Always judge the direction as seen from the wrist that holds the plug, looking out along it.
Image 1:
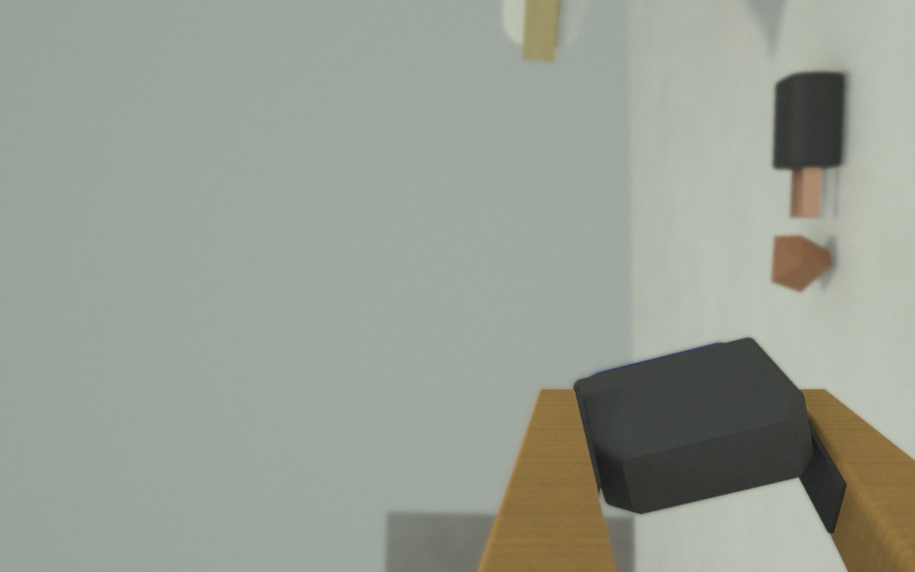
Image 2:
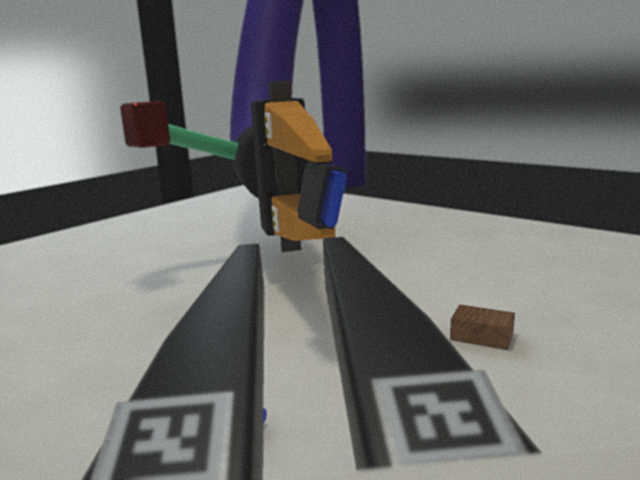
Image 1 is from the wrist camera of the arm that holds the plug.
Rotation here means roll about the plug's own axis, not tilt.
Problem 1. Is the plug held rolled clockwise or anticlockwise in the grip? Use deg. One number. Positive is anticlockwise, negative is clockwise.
15

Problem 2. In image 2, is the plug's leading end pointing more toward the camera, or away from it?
Toward
